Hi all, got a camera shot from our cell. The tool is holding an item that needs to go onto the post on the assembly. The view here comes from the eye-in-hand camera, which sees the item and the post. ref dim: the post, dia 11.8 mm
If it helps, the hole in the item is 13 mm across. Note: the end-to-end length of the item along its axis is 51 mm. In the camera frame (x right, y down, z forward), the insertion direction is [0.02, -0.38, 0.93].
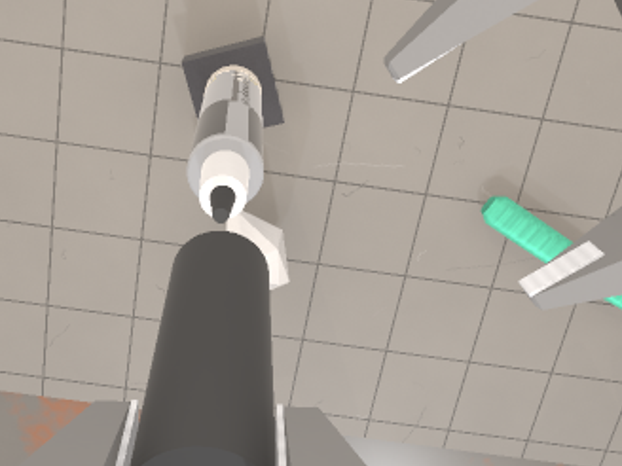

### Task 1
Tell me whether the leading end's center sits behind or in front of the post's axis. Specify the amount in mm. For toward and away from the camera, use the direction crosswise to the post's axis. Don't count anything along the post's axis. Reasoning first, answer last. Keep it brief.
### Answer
Leading end at [220, 274], post at [220, 215]
Gap along the axis ≈ 42.6 mm
Pushed straight on, it lands at [228, 182]
Its miss has a component of 34.5 px toward the viewer
Scale that way ≈ 4.41 px/mm
Offset = 34.5 / 4.41 = 7.8 mm
Answer: 7.8 mm in front

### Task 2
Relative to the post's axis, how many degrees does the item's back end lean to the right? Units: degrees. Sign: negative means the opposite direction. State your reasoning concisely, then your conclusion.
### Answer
Leading end at [220, 274]
30 mm back along its center line: [210, 386]
If it were straight, that would be at [210, 383]
The difference has a component of 0.3 px to the right
At about 8.1 px/mm, that's 0.3 / 8.1 = 0.0 mm
Its back end leans asin(0.0 / 30) = 0° that way
Answer: 0
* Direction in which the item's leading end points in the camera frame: [0.02, -0.39, 0.92]
